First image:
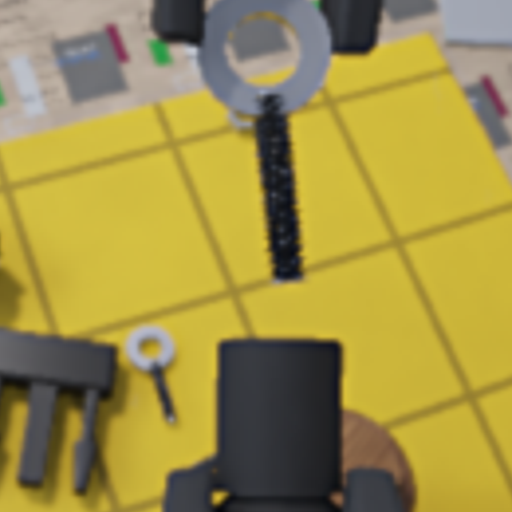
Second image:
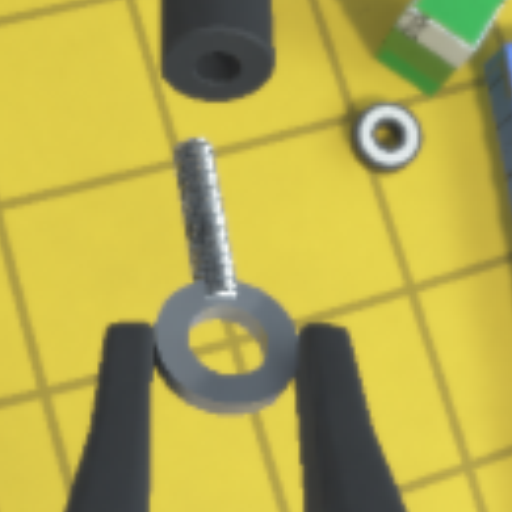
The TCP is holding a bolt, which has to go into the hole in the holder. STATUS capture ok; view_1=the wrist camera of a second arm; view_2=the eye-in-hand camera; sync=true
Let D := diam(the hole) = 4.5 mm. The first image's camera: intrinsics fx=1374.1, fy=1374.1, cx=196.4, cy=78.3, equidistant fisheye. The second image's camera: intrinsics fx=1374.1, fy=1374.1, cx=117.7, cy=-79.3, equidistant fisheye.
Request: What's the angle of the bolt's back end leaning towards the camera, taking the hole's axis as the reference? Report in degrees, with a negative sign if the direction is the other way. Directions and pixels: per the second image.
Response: 1.3
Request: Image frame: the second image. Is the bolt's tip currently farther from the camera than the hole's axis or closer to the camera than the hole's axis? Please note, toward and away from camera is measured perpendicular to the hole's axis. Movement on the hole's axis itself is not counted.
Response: Farther
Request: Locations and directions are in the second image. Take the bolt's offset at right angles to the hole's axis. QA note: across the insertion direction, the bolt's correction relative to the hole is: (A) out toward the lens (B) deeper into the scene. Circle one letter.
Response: A
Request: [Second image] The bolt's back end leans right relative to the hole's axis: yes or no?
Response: Yes
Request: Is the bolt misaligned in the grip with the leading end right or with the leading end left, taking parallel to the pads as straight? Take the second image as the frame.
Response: Left
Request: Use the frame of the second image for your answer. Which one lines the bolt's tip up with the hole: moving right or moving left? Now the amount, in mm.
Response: Right, 2.5 mm
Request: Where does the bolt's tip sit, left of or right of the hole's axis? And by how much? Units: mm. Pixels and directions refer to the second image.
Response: Left, 2.5 mm
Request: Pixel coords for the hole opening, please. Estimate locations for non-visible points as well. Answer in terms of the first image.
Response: (280, 340)
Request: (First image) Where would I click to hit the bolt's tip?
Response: (289, 283)
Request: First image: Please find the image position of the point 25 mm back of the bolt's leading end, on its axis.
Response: (260, 23)
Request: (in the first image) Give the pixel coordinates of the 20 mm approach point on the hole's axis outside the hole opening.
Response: (281, 119)
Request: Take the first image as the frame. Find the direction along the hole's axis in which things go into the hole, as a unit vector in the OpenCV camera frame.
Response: [-0.02, 0.97, -0.24]
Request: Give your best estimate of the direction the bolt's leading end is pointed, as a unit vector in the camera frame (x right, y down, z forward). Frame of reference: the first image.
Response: [0.10, 0.98, -0.19]
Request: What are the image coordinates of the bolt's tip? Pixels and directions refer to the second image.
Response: (192, 149)
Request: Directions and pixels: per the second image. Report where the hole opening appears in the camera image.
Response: (217, 68)
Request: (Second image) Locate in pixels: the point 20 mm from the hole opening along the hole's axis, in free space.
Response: (220, 242)
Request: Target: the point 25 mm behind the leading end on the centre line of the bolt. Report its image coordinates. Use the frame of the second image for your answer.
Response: (229, 373)
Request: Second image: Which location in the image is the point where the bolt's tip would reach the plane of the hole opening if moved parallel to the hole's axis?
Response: (192, 104)
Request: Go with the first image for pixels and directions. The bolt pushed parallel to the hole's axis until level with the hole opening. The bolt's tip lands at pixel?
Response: (288, 343)
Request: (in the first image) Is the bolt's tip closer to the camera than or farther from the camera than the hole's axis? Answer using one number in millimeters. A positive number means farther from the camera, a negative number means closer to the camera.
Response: 6.0
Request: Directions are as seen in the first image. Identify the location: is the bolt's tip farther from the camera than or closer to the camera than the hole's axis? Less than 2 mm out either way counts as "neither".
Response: Farther
